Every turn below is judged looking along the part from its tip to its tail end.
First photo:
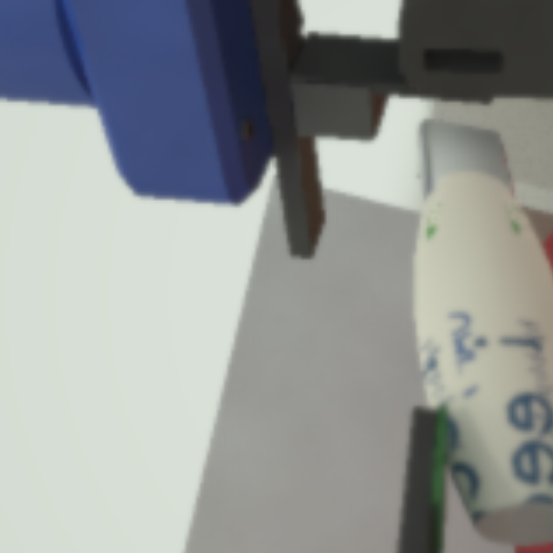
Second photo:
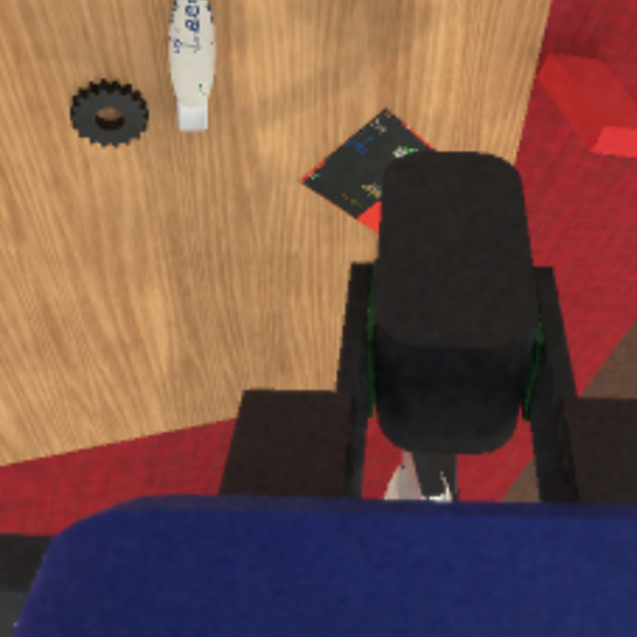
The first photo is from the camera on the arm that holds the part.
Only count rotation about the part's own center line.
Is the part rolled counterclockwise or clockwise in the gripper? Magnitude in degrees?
Counterclockwise, 16°
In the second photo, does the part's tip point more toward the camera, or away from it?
Toward
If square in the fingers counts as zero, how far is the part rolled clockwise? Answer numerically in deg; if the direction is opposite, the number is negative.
-16
